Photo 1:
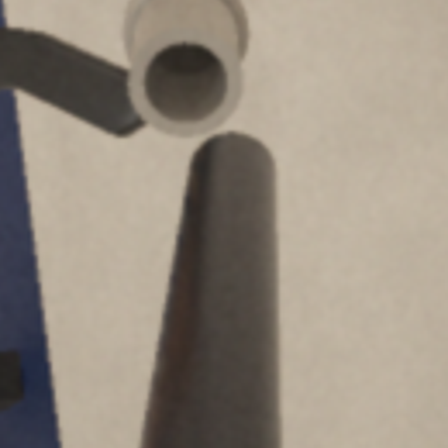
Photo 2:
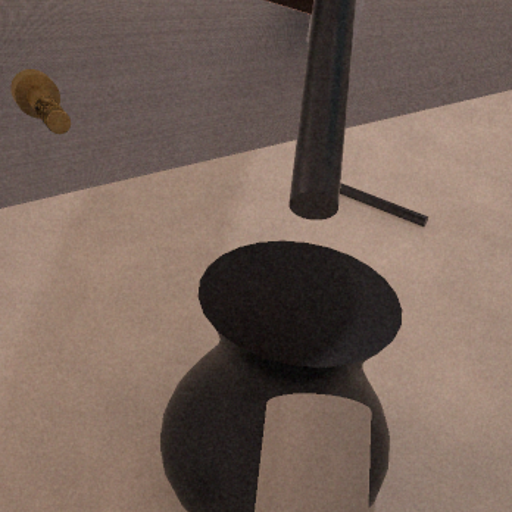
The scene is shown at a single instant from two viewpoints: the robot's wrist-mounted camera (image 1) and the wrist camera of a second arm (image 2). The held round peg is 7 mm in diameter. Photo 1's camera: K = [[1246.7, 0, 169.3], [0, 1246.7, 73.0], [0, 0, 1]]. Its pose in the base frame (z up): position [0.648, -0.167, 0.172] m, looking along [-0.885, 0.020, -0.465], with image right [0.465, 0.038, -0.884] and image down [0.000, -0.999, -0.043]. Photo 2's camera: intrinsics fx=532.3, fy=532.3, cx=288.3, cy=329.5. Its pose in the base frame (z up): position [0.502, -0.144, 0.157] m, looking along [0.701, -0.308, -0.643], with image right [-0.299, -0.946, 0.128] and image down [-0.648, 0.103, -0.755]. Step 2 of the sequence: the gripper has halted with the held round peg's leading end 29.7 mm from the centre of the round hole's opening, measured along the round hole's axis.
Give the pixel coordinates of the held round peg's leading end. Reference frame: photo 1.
(232, 173)
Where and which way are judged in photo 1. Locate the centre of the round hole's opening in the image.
(185, 82)
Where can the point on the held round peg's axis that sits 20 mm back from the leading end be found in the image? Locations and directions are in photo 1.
(223, 286)
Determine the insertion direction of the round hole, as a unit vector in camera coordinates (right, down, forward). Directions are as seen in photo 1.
[0.01, -0.28, 0.96]
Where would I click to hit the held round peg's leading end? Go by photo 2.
(313, 206)
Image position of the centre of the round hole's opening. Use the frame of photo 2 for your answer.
(318, 409)
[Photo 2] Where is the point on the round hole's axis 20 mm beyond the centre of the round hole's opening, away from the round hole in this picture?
(329, 256)
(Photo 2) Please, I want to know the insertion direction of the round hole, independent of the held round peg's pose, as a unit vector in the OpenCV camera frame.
[-0.09, 0.91, -0.40]
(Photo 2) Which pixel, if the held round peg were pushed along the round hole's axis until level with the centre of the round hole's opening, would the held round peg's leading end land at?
(295, 414)
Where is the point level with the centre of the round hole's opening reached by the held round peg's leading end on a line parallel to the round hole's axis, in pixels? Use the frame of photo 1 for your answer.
(221, 67)
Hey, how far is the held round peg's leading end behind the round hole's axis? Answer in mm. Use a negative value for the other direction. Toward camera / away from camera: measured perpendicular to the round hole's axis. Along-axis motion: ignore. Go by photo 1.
-1.4
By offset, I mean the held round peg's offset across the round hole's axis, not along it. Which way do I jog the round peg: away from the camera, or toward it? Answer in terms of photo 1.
away
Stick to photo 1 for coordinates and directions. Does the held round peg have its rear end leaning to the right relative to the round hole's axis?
no
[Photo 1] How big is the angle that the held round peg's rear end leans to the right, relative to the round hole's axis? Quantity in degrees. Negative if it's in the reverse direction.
-4
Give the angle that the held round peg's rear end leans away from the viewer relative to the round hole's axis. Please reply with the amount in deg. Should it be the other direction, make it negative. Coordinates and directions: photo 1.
-1
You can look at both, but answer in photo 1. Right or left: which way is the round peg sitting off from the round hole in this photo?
right
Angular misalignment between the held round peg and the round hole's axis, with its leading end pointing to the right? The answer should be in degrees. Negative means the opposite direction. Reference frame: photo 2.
-1
